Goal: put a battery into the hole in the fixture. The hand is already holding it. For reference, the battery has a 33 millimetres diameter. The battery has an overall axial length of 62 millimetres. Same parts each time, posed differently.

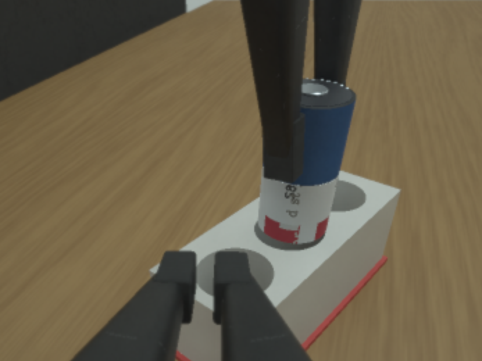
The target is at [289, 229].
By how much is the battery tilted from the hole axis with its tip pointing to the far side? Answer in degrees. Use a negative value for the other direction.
1
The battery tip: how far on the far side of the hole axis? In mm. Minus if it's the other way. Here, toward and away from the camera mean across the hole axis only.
2
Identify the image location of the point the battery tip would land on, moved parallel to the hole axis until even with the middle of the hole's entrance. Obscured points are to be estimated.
[291, 226]
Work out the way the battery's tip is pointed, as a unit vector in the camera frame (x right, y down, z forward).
[-0.01, 0.74, 0.67]
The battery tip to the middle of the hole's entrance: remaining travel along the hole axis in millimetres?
2 mm

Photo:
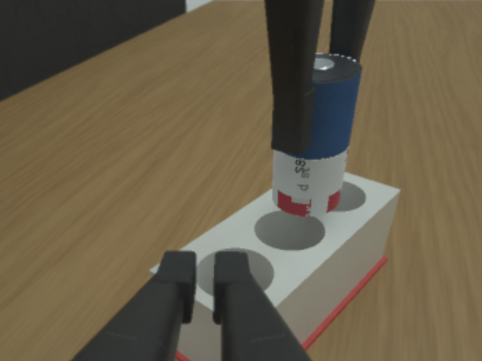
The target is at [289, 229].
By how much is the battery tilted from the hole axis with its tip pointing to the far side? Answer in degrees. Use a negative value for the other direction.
4
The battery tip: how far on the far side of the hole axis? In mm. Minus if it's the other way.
17
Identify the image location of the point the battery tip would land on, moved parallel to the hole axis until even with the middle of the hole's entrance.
[303, 211]
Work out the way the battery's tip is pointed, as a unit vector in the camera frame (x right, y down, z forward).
[0.06, 0.71, 0.70]
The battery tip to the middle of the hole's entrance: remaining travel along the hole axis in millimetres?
8 mm

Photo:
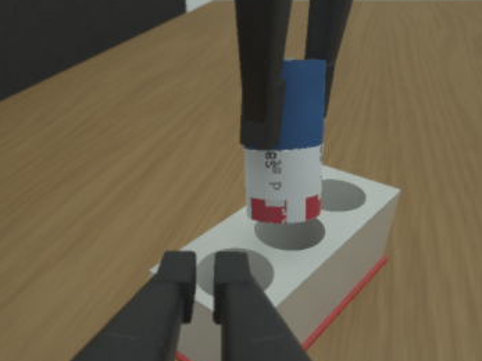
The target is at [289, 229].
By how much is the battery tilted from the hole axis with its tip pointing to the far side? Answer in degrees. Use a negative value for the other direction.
-17
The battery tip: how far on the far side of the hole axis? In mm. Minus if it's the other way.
-6
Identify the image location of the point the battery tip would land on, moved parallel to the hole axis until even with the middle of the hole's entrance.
[281, 235]
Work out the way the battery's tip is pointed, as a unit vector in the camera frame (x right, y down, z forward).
[0.06, 0.92, 0.39]
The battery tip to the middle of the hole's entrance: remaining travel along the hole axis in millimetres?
12 mm

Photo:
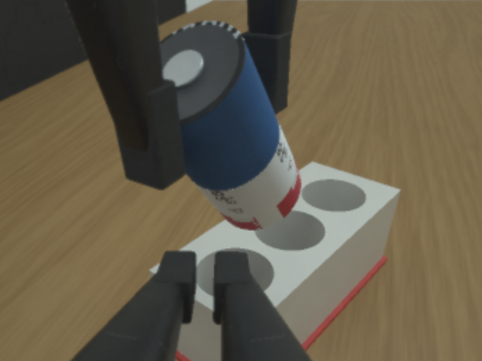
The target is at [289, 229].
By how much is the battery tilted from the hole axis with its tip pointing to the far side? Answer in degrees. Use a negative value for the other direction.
30
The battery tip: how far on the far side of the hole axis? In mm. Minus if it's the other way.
-27
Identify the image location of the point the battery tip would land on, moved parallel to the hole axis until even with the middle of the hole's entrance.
[256, 262]
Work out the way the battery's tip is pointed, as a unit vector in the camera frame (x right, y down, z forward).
[0.39, 0.32, 0.86]
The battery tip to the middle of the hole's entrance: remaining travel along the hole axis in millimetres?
36 mm

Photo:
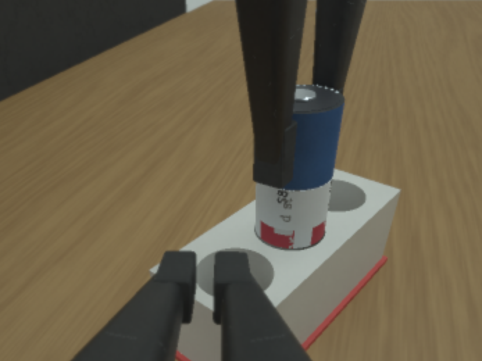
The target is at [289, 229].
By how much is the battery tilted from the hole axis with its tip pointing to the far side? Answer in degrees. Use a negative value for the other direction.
0
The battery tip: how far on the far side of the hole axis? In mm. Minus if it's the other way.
0
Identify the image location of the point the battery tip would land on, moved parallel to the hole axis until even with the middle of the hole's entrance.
[289, 229]
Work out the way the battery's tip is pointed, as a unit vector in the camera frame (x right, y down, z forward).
[0.04, 0.76, 0.65]
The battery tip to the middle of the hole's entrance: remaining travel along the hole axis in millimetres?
1 mm

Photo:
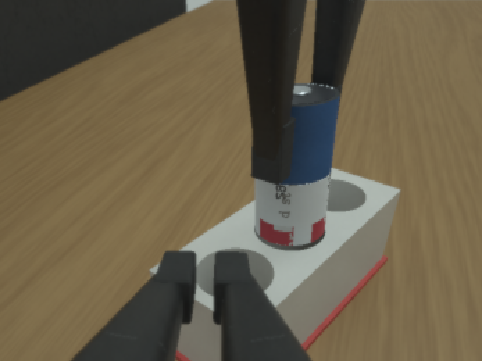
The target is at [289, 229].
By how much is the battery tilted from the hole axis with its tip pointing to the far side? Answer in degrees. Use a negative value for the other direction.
-3
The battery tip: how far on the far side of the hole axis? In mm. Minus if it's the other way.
0
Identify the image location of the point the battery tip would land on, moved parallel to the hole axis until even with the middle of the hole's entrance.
[289, 229]
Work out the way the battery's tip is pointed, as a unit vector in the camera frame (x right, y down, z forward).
[0.06, 0.79, 0.61]
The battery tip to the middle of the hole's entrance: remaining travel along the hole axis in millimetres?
1 mm

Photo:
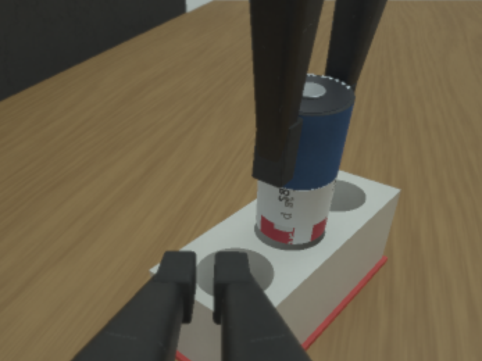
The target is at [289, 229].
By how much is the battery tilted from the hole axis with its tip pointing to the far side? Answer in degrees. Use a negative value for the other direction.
7
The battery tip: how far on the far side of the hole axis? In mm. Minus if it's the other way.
0
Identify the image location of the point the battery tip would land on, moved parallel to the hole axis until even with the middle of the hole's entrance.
[289, 229]
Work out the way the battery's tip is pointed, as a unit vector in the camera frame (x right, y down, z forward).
[0.02, 0.67, 0.75]
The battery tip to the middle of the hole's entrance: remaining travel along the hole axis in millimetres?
5 mm

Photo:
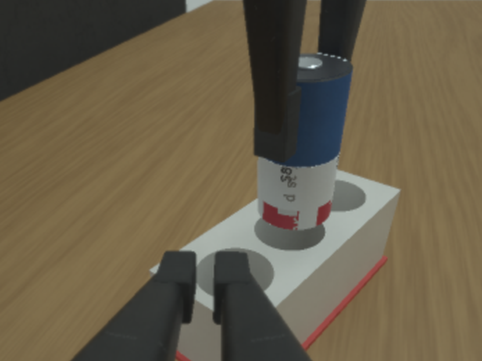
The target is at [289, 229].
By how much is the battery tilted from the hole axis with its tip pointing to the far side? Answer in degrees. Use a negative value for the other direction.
2
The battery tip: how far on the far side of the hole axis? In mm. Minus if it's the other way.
-2
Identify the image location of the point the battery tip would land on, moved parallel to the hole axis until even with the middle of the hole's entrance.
[291, 231]
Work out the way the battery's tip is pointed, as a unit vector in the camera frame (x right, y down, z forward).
[0.05, 0.73, 0.68]
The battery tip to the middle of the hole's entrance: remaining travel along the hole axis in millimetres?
13 mm
